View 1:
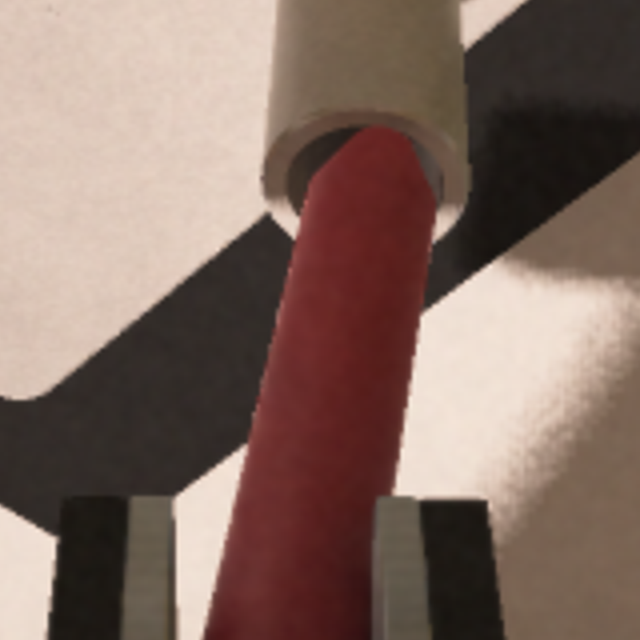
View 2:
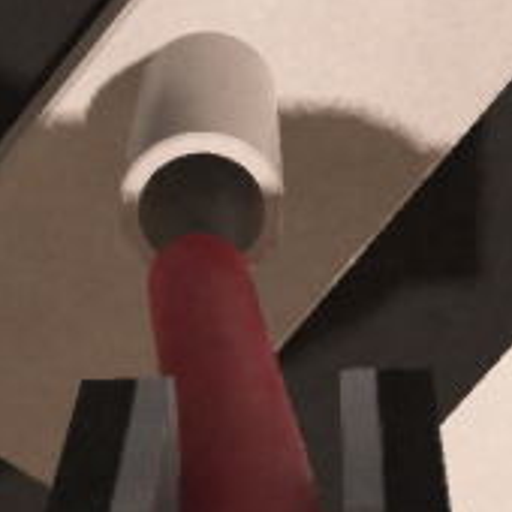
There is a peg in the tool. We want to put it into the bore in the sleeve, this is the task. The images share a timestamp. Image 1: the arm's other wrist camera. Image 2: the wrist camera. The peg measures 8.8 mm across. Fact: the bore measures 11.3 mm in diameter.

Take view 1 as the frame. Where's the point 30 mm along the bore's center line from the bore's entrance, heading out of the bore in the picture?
(357, 537)
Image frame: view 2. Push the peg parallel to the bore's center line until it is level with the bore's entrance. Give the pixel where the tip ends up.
(193, 252)
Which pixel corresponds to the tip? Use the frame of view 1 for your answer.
(381, 150)
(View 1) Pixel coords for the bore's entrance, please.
(364, 187)
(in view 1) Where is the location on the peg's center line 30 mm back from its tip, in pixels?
(312, 509)
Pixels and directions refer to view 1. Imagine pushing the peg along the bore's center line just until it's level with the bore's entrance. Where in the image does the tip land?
(381, 144)
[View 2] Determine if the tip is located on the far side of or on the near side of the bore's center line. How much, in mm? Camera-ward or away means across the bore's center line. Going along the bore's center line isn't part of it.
far side, 4.1 mm
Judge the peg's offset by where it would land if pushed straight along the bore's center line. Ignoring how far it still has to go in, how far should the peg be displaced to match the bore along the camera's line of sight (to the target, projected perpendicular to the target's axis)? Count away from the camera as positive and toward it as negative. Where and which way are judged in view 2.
-4.1 mm
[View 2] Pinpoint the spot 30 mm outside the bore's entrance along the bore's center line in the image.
(192, 403)
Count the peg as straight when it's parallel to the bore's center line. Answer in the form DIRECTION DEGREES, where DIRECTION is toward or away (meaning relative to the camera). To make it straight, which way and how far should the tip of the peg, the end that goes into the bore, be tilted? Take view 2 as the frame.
toward 3
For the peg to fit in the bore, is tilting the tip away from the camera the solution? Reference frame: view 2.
No
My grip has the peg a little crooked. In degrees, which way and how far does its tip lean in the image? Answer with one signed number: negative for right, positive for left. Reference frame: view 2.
7°
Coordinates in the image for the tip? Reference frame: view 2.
(192, 256)
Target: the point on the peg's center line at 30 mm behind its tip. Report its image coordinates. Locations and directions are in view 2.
(233, 438)
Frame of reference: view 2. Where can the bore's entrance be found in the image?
(201, 211)
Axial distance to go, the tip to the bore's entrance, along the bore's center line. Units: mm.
0.6 mm
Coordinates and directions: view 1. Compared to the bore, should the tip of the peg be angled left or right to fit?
Left.
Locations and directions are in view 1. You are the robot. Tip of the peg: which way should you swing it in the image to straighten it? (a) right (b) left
b
